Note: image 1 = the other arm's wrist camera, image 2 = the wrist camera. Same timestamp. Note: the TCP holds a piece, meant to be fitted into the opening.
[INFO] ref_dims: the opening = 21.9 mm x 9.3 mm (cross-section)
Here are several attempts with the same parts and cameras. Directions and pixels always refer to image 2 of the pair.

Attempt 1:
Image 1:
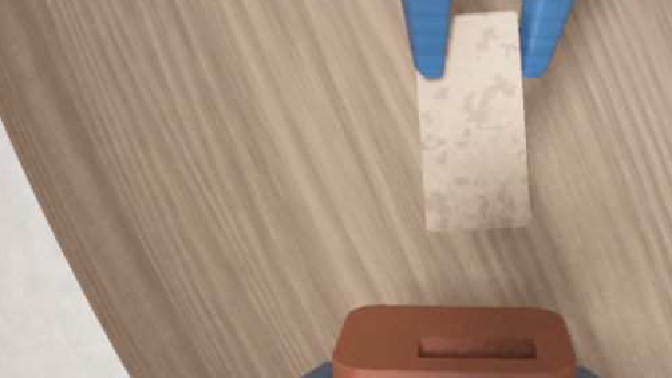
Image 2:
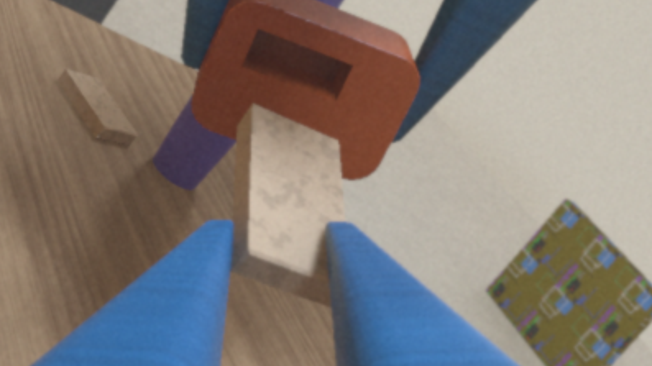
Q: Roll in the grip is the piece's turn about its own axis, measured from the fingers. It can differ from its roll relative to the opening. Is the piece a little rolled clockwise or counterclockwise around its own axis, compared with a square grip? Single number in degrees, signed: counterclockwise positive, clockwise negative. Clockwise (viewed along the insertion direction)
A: -28

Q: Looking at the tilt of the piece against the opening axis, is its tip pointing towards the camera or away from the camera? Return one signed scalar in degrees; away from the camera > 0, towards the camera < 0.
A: -12

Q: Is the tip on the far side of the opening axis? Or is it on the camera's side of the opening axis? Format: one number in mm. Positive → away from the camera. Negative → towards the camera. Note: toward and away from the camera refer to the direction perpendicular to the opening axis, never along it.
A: 5

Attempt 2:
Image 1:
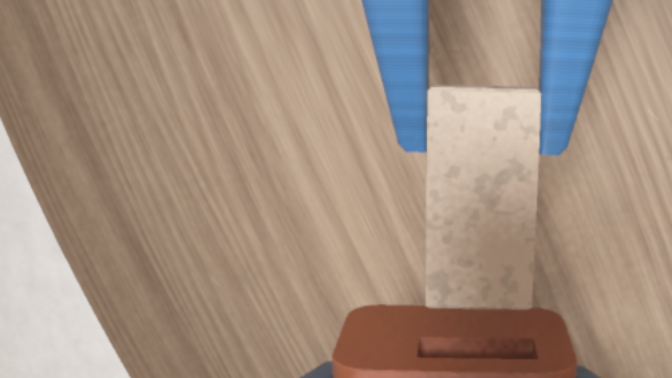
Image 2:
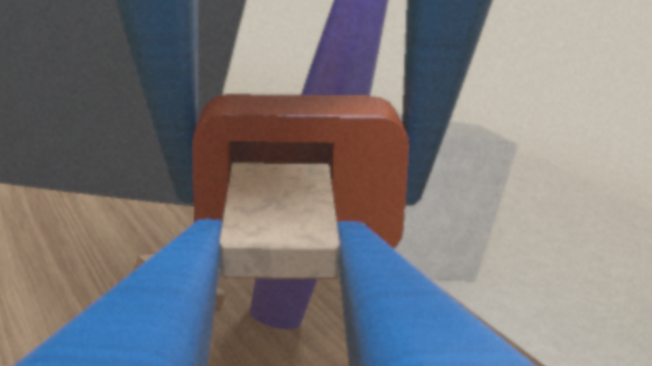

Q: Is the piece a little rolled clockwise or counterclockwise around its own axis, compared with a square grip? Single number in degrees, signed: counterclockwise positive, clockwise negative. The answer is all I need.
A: 0

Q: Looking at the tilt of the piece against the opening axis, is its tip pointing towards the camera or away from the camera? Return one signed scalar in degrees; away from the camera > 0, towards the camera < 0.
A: 0

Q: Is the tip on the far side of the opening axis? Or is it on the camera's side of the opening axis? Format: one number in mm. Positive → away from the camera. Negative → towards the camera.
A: 0

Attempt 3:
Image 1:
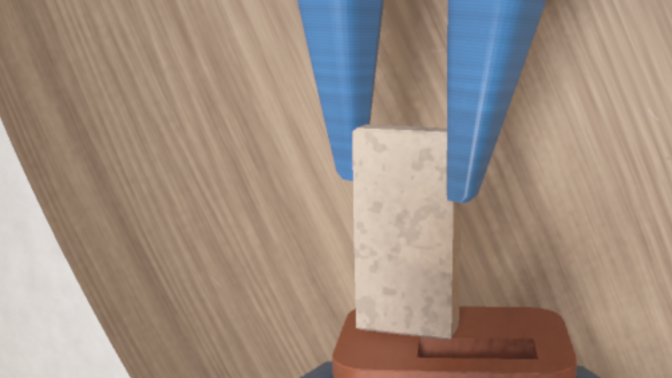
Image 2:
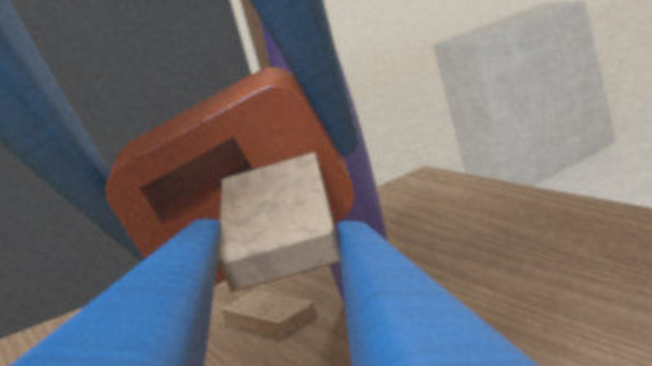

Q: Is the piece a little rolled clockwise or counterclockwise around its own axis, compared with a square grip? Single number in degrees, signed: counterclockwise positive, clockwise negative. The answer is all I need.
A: 17

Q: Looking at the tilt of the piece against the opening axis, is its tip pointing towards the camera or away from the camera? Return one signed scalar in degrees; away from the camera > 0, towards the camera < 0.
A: 0

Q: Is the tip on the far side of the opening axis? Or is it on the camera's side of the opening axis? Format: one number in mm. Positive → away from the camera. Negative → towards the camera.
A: -1

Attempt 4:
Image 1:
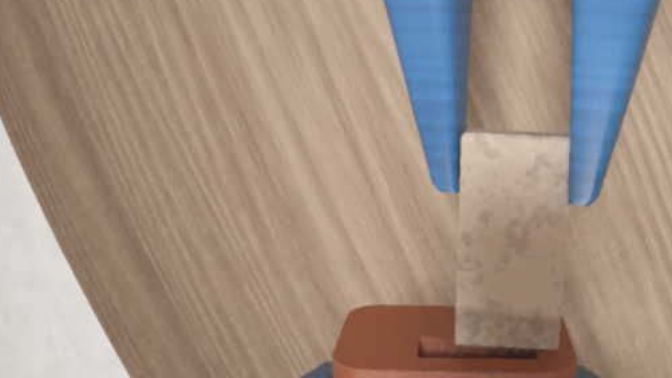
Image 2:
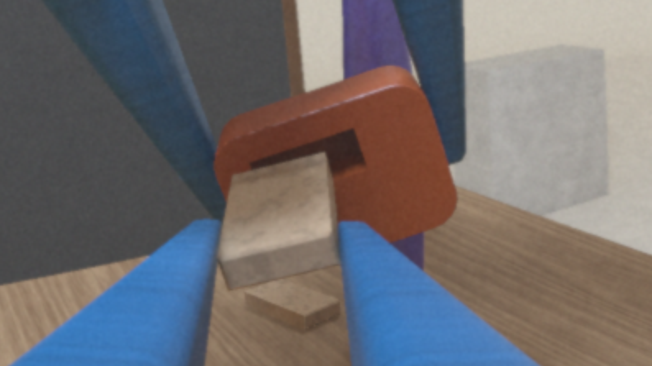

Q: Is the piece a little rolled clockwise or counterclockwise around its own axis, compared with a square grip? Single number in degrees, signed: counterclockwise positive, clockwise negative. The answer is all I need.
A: 16

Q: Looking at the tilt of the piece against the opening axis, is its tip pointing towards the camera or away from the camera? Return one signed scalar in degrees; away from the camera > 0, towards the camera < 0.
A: 0

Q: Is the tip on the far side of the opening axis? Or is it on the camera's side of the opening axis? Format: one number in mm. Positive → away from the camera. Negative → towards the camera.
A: 2

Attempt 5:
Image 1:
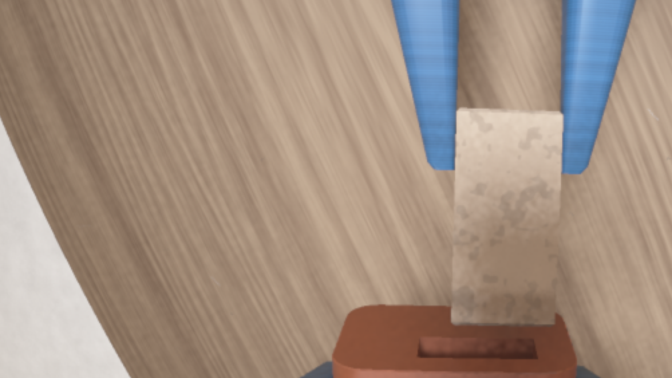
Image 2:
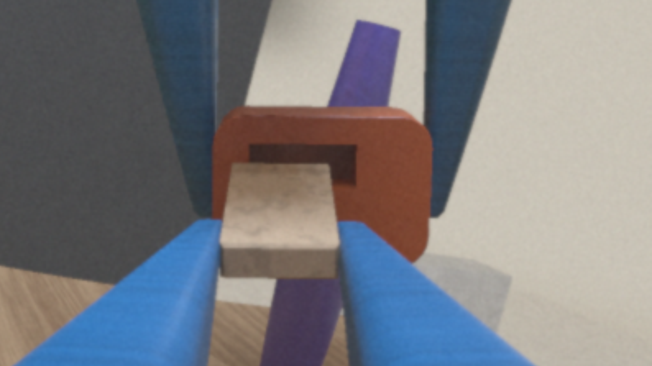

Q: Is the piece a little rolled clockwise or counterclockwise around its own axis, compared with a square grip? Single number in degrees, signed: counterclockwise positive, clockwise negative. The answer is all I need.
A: 0

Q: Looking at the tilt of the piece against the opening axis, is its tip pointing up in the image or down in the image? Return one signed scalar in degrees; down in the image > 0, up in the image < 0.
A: -9

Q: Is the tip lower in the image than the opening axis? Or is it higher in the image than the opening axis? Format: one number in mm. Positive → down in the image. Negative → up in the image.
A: 1

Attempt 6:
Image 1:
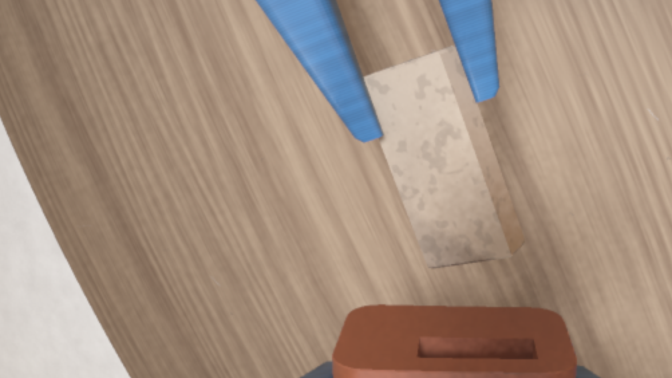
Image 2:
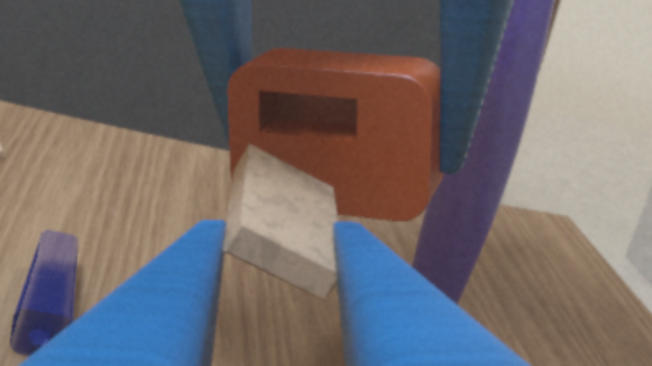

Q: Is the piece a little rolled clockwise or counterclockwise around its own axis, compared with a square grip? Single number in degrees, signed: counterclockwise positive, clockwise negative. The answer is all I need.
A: -28

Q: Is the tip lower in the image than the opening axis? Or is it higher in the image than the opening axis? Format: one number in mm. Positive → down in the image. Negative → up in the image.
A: 9
